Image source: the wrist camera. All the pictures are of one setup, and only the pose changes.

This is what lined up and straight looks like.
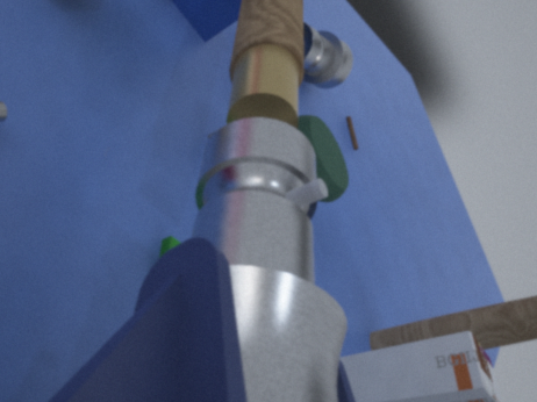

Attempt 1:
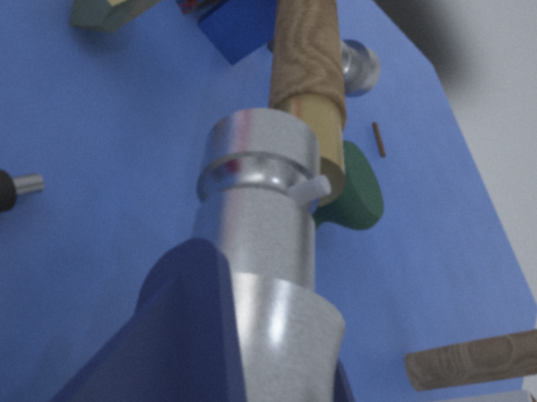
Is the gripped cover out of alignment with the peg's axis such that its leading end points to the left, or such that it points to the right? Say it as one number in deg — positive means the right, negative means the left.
1
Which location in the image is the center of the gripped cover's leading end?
(261, 152)
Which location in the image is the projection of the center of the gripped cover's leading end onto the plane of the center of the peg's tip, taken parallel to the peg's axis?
(261, 149)
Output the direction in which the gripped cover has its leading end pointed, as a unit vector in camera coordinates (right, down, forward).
[0.14, -0.78, 0.60]

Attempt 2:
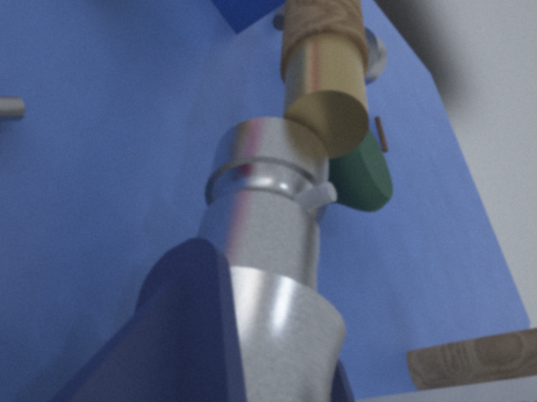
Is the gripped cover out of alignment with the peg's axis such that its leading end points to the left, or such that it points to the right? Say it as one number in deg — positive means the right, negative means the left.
3
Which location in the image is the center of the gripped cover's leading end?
(270, 162)
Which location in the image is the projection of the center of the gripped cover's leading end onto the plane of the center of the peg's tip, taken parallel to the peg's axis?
(270, 160)
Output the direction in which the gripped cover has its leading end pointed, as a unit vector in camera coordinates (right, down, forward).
[0.19, -0.74, 0.64]

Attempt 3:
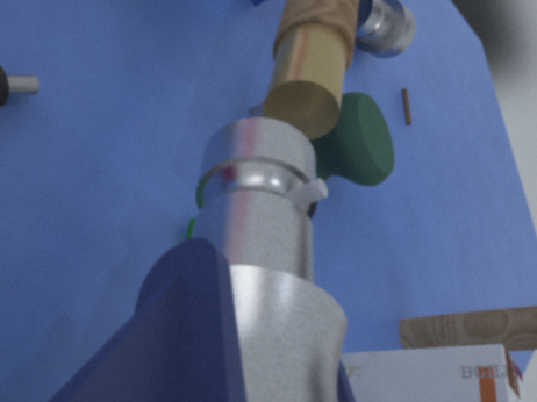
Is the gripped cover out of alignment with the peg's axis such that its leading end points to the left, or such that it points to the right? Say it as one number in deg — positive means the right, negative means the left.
-6
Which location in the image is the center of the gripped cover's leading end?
(258, 162)
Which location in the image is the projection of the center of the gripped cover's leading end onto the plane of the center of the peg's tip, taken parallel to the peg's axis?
(268, 122)
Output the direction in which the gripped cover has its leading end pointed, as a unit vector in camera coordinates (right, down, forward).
[0.13, -0.74, 0.66]

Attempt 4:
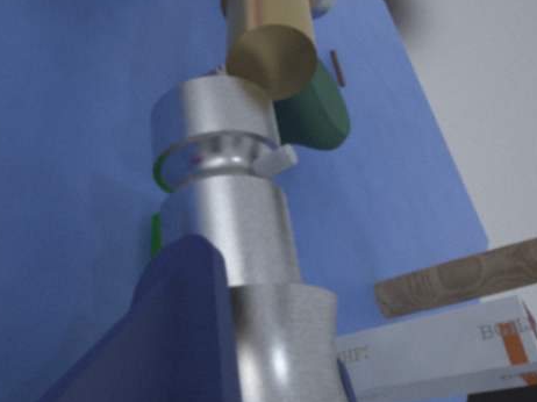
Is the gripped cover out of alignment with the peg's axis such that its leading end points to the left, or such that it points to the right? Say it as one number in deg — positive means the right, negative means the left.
-7
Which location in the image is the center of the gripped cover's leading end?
(211, 118)
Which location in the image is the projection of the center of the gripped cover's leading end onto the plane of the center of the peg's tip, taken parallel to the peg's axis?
(212, 104)
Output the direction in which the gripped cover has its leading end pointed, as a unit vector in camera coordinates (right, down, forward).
[-0.10, -0.89, 0.45]

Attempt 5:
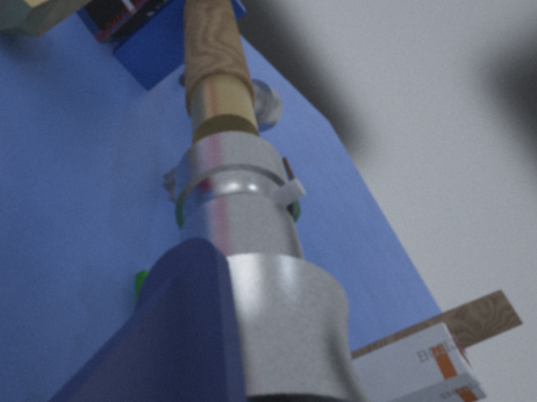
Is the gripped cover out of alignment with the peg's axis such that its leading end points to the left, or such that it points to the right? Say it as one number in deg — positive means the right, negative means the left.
0
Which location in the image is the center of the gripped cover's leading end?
(229, 178)
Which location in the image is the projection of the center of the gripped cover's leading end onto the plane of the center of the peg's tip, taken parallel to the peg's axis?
(225, 143)
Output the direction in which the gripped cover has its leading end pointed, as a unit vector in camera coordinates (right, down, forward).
[-0.04, -0.65, 0.76]

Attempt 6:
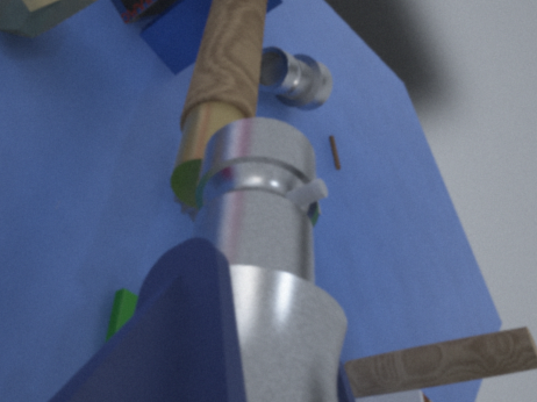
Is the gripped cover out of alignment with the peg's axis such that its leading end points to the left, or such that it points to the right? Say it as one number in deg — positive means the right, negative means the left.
0
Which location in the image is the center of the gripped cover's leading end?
(258, 162)
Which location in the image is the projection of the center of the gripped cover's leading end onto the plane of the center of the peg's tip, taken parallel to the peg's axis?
(258, 160)
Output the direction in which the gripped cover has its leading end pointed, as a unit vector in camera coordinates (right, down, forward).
[0.13, -0.74, 0.66]

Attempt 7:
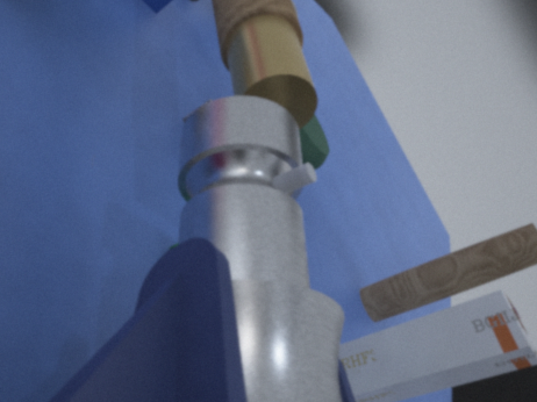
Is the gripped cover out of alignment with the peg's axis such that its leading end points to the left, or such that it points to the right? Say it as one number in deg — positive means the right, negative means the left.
7
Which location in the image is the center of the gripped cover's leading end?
(239, 139)
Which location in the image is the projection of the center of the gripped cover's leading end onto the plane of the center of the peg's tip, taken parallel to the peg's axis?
(236, 122)
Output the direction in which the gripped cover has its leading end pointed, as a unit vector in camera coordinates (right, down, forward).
[0.02, -0.84, 0.55]
